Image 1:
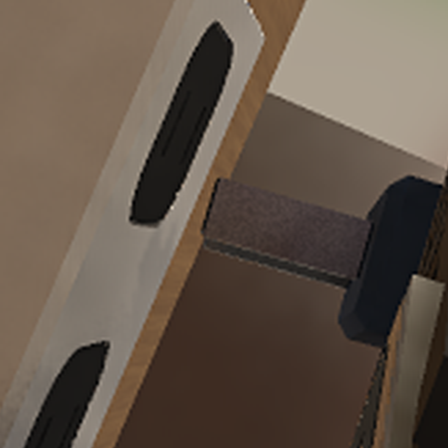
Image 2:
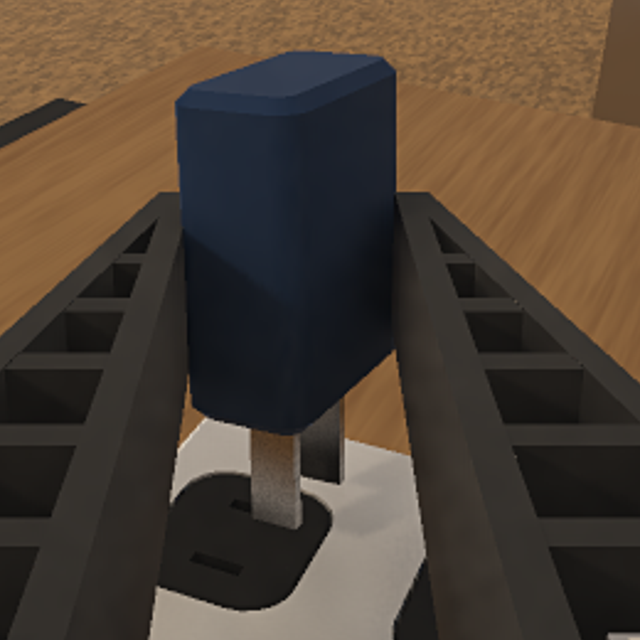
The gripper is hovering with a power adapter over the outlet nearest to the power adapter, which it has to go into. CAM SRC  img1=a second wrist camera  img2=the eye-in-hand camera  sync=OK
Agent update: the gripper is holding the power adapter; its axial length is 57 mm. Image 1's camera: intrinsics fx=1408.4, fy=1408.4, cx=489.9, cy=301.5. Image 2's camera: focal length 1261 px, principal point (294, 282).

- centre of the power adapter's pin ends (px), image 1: (209, 213)
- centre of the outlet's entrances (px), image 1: (185, 129)
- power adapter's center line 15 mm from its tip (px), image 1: (344, 253)
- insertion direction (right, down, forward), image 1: [-0.92, -0.39, -0.08]
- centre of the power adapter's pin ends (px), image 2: (299, 501)
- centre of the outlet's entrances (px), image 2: (236, 535)
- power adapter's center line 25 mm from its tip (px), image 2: (296, 326)
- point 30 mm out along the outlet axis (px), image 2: (246, 338)
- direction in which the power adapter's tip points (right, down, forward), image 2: [0.02, 0.94, 0.35]
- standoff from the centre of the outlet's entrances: 5.2 mm
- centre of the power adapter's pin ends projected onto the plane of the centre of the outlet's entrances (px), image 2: (297, 532)
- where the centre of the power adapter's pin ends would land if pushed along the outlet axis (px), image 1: (164, 194)

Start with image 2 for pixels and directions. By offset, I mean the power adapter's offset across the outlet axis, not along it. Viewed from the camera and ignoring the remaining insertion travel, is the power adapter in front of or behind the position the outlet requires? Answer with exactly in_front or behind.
behind

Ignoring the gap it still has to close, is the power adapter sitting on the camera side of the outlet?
No

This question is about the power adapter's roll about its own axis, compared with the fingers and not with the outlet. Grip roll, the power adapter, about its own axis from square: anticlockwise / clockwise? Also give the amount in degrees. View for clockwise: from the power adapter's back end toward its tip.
27.8° clockwise

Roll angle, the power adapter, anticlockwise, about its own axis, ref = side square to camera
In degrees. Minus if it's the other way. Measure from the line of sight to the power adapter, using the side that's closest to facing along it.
-28.2

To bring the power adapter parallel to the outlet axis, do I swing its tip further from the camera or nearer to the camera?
further

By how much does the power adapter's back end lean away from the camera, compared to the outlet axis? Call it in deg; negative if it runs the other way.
+6.3

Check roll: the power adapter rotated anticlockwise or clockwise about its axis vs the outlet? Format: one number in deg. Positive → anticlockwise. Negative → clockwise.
-6.7

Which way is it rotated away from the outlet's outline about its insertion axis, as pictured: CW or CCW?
CW

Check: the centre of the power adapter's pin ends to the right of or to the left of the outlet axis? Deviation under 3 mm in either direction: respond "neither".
right

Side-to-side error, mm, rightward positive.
8.1 mm

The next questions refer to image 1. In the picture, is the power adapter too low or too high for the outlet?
It's too low in the picture.

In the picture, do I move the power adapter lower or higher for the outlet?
Move it higher in the picture.
